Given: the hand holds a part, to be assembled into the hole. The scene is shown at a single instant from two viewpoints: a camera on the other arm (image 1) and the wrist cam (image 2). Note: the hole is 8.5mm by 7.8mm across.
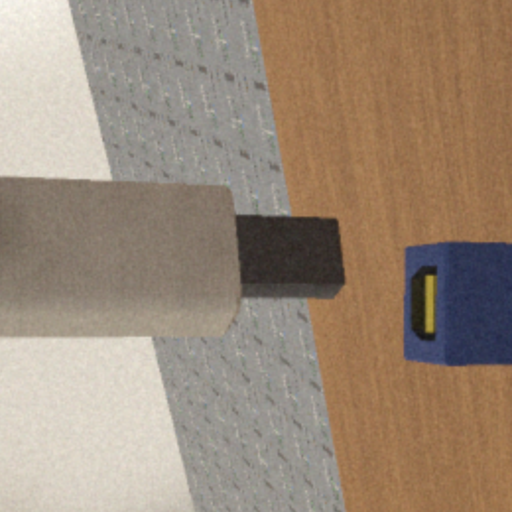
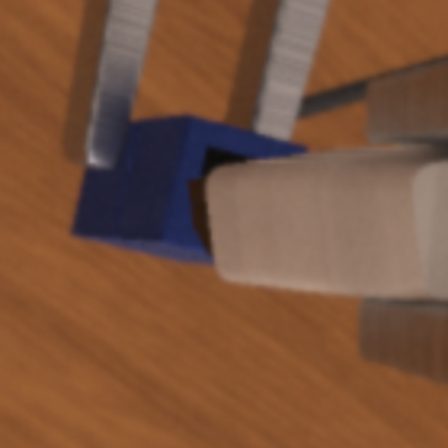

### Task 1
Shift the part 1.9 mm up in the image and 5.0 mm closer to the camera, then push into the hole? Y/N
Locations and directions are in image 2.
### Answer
No. That move goes the wrong way. Twist the part 21 deg clockwise, as seen from its back end. Move the part 1.9 mm up in the image and 5.0 mm farther from the camera. Then push it straight in.
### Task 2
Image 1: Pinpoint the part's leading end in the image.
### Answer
(333, 263)
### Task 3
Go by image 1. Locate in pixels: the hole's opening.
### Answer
(423, 303)
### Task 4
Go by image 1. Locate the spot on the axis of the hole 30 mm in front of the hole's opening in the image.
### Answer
(156, 302)
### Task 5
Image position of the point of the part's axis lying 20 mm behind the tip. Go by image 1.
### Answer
(154, 260)
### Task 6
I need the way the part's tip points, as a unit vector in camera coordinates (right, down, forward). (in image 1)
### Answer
[0.93, -0.01, 0.36]
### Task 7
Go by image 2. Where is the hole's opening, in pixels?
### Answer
(236, 193)
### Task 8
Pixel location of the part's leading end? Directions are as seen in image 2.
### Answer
(230, 213)
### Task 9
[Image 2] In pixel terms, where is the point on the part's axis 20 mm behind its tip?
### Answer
(328, 215)
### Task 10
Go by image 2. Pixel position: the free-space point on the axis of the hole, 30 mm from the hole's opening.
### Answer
(383, 194)
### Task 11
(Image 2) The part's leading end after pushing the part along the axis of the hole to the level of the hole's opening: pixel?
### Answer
(189, 211)
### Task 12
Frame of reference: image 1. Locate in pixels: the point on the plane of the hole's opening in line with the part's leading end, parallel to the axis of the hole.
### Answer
(414, 265)
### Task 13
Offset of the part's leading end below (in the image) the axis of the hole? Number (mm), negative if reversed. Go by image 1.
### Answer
-4.4
